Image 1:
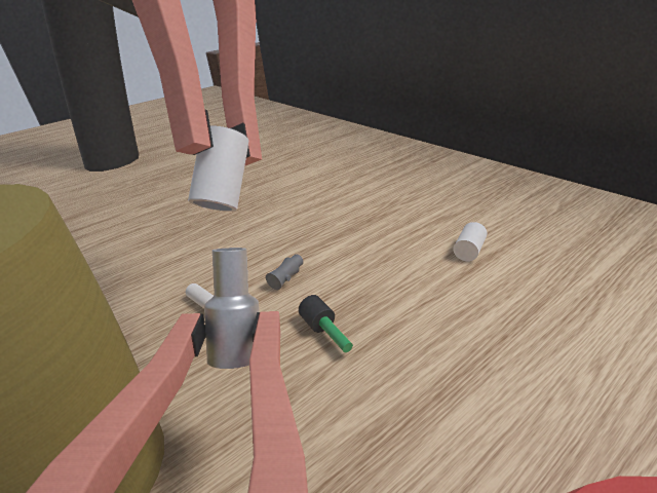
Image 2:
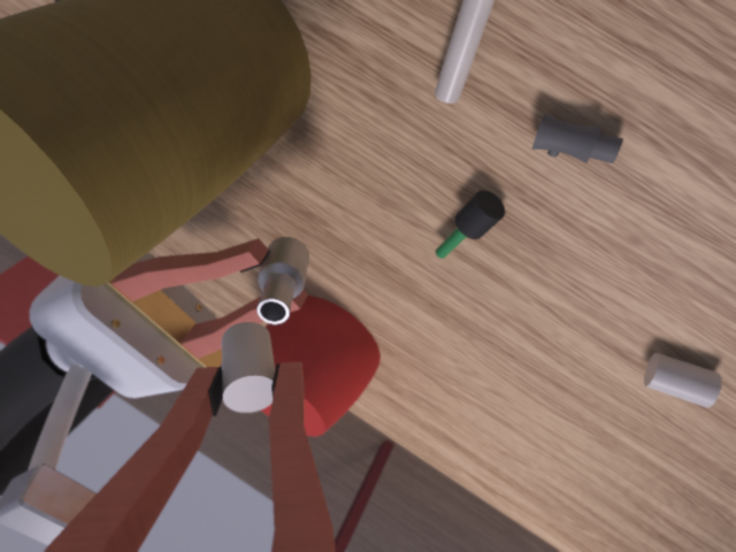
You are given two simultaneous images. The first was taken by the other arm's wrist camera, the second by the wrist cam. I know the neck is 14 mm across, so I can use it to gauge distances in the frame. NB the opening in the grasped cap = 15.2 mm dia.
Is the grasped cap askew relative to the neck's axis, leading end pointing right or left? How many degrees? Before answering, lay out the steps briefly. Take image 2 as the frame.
Leading end at (246, 339)
20 mm back along its center line: (249, 375)
If it were straight, that would be at (234, 376)
The difference has a component of 14.4 px right
At about 2.78 px/mm, that's 14.4 / 2.78 = 5.2 mm
Its rear end leans asin(5.2 / 20) = 15° that way, so its leading end points left
Answer: 15 degrees left

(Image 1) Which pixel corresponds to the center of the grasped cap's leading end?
(212, 205)

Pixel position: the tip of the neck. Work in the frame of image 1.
(229, 249)

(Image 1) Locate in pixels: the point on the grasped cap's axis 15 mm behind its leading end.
(219, 169)

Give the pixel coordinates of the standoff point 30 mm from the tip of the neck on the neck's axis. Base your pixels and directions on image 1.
(226, 175)

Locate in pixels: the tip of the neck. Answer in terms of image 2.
(273, 311)

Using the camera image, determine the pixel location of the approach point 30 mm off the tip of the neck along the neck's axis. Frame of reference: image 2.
(259, 361)

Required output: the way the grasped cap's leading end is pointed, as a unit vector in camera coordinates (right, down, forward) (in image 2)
[-0.27, -0.57, 0.78]

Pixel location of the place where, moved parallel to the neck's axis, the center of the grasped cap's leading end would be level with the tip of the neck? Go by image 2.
(254, 311)

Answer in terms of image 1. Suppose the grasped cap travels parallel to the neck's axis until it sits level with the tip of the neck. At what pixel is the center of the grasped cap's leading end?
(214, 251)

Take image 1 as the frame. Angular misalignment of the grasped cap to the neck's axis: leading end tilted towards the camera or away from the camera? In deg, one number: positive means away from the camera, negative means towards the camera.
-10
